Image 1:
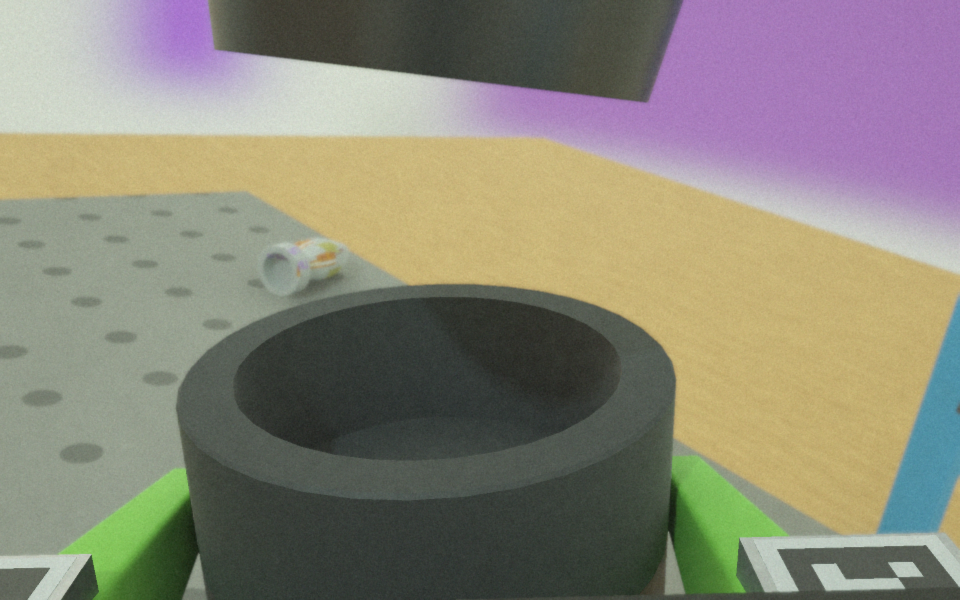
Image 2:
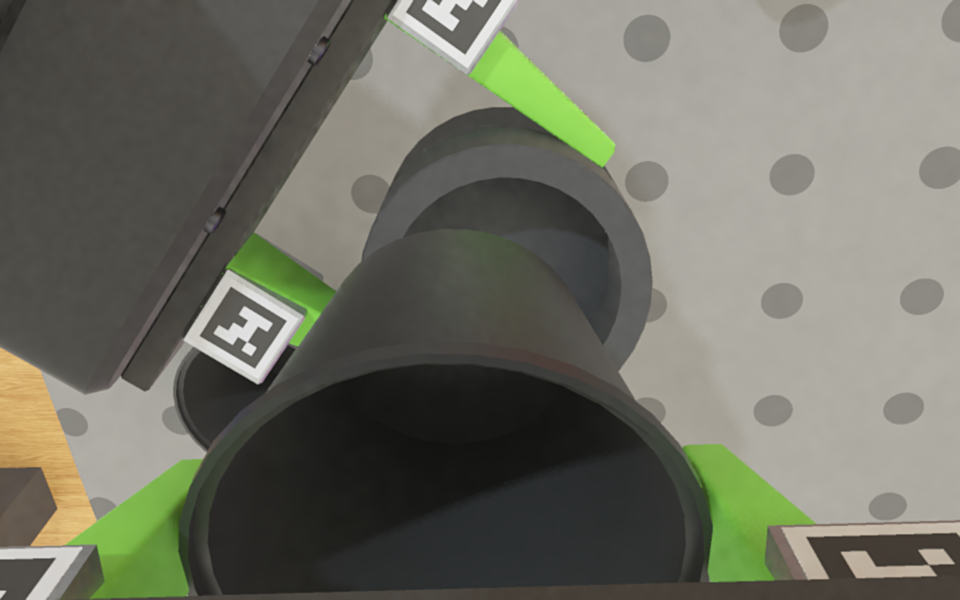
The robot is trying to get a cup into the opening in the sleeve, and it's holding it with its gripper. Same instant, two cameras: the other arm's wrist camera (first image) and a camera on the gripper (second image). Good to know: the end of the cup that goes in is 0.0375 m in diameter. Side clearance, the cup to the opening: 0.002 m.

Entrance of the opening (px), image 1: [429, 362]
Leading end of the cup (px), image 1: [435, 77]
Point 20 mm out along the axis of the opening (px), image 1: [420, 181]
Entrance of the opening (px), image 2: [505, 291]
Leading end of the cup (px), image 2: [454, 344]
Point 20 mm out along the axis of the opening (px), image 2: [507, 333]
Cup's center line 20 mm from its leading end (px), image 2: [452, 430]
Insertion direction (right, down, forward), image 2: [0.00, -0.35, 0.94]
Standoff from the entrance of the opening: 31 mm
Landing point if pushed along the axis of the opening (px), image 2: [460, 277]
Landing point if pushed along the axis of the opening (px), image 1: [448, 395]
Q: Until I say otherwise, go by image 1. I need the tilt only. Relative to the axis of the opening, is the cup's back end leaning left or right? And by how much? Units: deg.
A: 9° right
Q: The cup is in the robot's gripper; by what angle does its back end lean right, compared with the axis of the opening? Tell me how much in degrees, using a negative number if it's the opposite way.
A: 9
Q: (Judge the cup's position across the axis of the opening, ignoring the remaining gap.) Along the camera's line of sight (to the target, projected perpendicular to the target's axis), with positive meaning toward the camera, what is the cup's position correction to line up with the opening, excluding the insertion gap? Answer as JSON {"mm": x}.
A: {"mm": -8}
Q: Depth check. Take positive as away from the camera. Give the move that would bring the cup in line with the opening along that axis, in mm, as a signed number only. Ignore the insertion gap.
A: +8
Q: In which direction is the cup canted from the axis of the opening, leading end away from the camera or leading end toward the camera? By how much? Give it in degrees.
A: 6° toward
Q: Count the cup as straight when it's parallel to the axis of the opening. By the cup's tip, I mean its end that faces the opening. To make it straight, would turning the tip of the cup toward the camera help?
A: No
